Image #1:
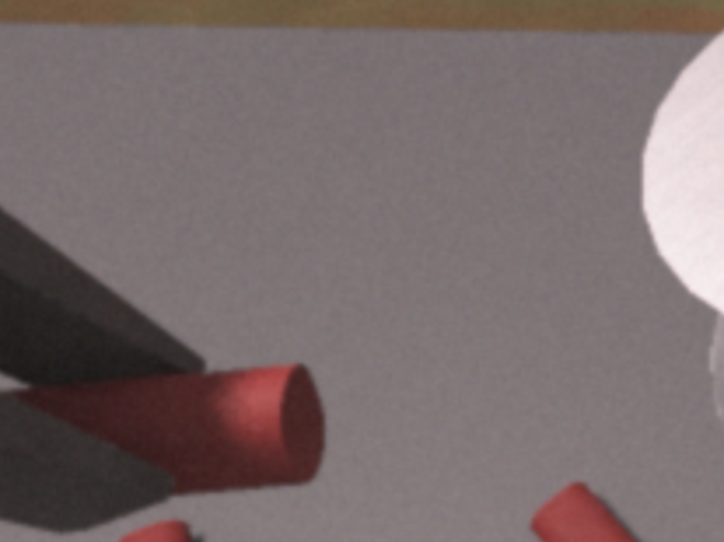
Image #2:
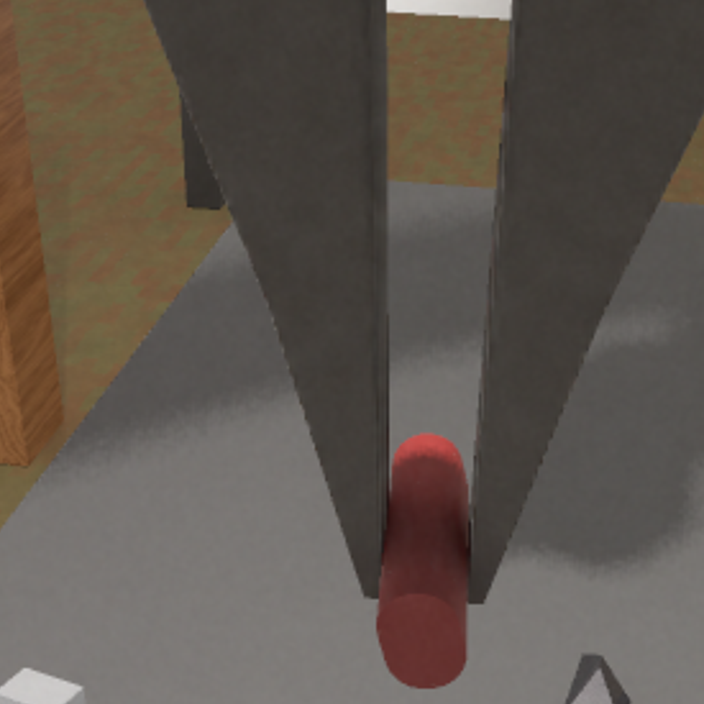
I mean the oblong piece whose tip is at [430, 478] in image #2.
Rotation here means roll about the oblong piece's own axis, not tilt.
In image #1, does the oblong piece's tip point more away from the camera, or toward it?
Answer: toward

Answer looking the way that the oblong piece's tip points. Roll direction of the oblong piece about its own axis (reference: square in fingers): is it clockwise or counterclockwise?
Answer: counterclockwise
